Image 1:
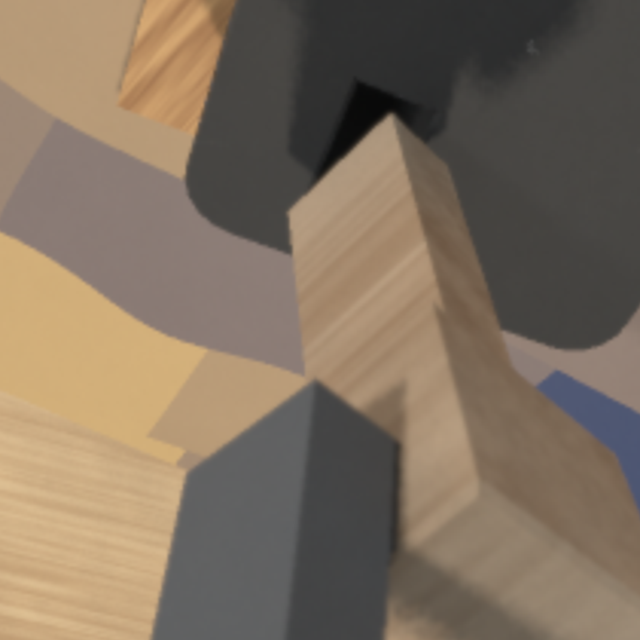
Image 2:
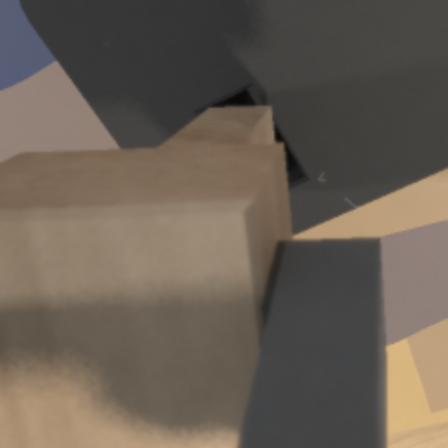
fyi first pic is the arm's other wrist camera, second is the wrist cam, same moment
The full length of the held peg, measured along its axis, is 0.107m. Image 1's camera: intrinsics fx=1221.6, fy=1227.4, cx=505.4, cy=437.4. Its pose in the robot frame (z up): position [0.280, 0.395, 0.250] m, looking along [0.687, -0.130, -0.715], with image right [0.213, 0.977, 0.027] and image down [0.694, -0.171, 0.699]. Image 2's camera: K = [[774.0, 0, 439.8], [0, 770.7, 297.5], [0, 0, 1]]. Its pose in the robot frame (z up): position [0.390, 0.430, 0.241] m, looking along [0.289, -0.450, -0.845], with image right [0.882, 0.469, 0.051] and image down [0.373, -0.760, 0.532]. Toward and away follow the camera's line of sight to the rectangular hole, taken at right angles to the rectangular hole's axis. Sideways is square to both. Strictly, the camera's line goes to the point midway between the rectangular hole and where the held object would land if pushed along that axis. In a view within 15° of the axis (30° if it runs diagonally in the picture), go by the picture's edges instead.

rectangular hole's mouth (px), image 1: x=370, y=158
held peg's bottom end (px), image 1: x=367, y=188
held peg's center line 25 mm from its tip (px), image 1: x=383, y=263
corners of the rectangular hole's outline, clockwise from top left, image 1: x=358, y=83, x=435, y=115, x=381, y=226, x=308, y=199
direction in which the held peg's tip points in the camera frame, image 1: [-0.19, -0.62, 0.76]
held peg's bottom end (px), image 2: x=246, y=160
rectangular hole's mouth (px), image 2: x=253, y=146
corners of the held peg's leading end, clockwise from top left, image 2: x=209, y=107, x=271, y=105, x=281, y=211, x=223, y=213
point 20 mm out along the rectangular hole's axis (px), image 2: x=240, y=178
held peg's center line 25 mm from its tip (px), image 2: x=229, y=186
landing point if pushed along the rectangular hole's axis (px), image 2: x=253, y=145
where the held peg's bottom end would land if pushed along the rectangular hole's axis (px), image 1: x=370, y=157
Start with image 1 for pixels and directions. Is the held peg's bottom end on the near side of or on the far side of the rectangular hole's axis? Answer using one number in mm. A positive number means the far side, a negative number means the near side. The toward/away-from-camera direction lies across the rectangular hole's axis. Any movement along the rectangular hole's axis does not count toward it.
-0.2
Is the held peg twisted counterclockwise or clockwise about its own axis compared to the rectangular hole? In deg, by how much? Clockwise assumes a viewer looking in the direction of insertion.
24° clockwise
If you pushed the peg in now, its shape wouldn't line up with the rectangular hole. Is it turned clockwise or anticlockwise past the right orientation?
It's turned clockwise past it.
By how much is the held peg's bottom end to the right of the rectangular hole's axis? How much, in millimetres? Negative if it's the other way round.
0.0
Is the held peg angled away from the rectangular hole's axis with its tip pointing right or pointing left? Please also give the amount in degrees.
8° left
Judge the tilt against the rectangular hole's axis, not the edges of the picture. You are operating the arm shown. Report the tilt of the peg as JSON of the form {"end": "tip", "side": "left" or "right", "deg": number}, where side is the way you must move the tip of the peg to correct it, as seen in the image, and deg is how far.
{"end": "tip", "side": "right", "deg": 8}
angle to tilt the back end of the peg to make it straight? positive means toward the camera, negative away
-6°
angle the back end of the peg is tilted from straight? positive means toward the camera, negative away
+6°
